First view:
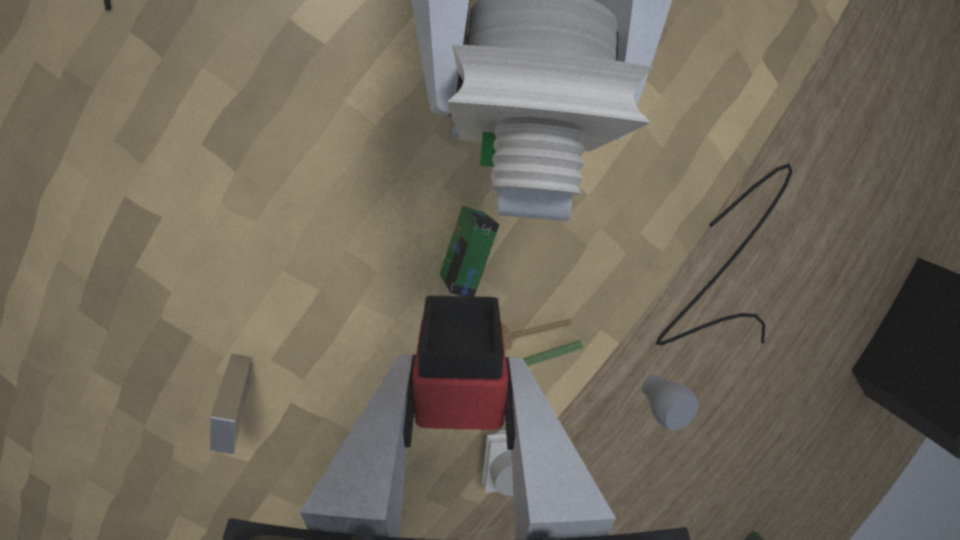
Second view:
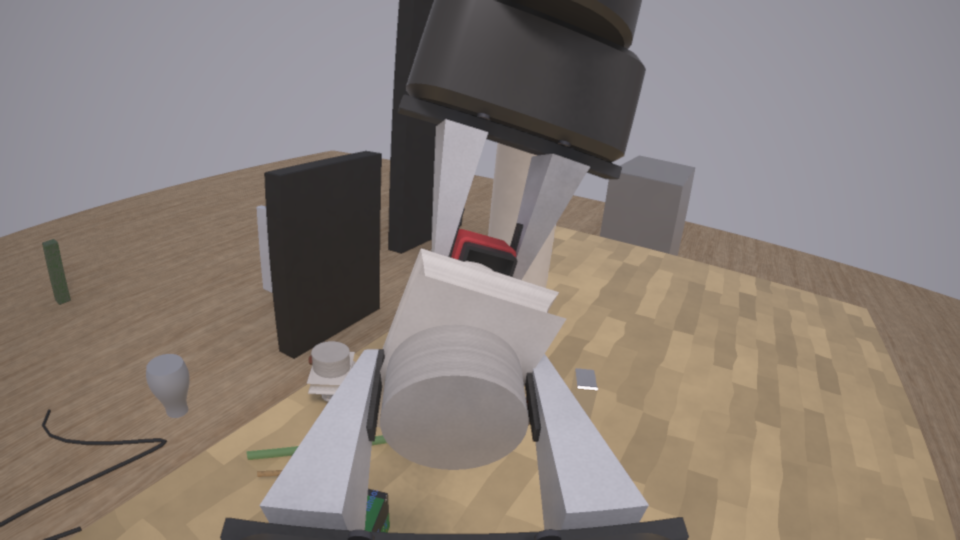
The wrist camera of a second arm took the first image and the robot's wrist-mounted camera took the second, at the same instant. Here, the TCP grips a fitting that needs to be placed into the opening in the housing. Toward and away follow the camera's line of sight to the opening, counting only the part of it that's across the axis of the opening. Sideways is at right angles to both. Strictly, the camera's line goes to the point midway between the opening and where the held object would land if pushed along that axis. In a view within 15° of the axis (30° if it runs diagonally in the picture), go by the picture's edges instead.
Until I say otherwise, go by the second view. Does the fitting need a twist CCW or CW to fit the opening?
It needs a 2.6° twist CCW.
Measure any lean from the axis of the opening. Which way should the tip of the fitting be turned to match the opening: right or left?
Left
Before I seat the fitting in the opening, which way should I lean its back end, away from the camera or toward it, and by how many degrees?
Toward the camera, by 11.8 degrees.
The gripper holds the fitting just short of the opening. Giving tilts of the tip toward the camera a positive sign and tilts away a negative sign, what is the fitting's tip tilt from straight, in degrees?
+11.8°
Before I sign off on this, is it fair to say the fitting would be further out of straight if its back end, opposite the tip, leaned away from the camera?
Yes
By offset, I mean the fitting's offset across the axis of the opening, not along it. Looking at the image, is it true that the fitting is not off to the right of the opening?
Yes
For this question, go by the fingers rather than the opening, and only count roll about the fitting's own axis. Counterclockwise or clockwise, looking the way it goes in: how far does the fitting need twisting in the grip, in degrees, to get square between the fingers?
counterclockwise, 20.0 degrees
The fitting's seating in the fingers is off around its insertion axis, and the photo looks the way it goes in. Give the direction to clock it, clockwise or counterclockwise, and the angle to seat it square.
counterclockwise, 20.0°
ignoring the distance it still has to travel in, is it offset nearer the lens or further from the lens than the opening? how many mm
nearer the lens, 10.7 mm
